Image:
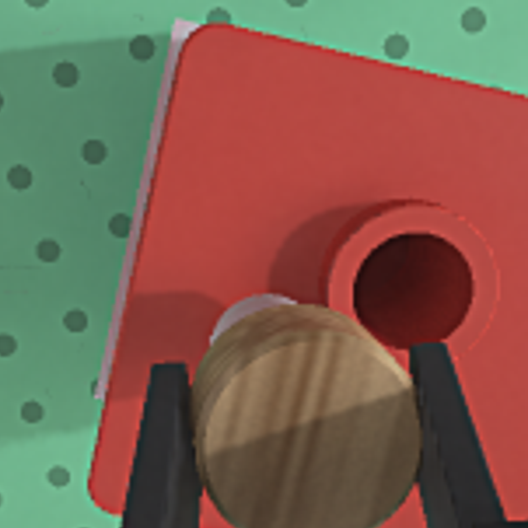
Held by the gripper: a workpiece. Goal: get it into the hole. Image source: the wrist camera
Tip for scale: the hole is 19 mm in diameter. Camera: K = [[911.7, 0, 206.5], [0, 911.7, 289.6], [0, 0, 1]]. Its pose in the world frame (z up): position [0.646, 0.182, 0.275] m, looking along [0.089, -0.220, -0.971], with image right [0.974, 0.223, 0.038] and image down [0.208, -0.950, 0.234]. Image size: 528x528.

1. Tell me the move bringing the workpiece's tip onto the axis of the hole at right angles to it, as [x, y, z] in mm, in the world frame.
[20.8, 12.9, 0.0]
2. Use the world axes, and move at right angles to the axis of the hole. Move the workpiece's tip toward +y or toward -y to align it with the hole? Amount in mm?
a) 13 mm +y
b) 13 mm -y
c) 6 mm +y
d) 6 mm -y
a
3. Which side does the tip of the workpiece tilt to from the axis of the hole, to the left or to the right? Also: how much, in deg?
Left, 2°
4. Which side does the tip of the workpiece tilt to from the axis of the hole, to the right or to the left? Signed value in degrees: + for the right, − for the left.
-2
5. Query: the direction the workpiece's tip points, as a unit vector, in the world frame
[-0.02, -0.03, -1.00]
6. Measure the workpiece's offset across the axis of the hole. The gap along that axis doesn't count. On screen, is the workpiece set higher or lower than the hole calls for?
lower
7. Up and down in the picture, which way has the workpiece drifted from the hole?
Down
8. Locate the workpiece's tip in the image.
[265, 347]
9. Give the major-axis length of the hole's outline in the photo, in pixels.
124 px
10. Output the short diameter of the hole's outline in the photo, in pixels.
115 px
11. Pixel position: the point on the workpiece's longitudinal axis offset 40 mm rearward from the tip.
[312, 445]
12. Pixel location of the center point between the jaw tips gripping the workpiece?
[301, 409]
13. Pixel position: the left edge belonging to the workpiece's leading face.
[210, 349]
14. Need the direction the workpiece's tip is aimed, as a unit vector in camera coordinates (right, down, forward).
[-0.07, -0.21, 0.98]
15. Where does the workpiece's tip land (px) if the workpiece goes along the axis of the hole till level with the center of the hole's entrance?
[263, 342]
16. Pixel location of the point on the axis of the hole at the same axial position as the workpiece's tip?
[417, 296]
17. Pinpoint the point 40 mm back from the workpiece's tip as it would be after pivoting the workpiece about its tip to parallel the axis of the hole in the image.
[302, 454]
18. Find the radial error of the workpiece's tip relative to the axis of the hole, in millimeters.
24 mm
